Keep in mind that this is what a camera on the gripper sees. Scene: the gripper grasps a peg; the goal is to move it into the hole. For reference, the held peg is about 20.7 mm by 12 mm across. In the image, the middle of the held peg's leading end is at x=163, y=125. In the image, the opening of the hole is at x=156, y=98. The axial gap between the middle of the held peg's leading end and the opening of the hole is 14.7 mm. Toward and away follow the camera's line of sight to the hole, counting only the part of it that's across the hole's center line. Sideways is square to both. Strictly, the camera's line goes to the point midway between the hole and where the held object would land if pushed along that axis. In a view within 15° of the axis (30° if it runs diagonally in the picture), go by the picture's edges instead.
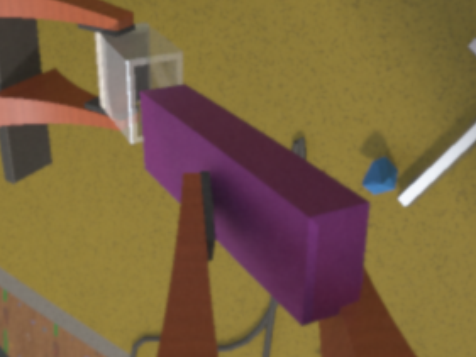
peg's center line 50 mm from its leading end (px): x=259, y=203
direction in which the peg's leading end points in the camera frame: [-0.35, -0.40, 0.85]
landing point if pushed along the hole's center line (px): x=143, y=103

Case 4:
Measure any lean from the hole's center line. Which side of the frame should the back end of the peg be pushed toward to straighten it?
Left

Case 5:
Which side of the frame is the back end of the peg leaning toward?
Right

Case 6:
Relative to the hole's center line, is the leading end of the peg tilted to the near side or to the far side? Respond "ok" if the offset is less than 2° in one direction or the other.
far side

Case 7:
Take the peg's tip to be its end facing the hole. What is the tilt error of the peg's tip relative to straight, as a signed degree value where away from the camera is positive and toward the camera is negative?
+4°

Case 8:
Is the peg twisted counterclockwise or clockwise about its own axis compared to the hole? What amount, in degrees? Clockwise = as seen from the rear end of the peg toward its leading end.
clockwise, 1°
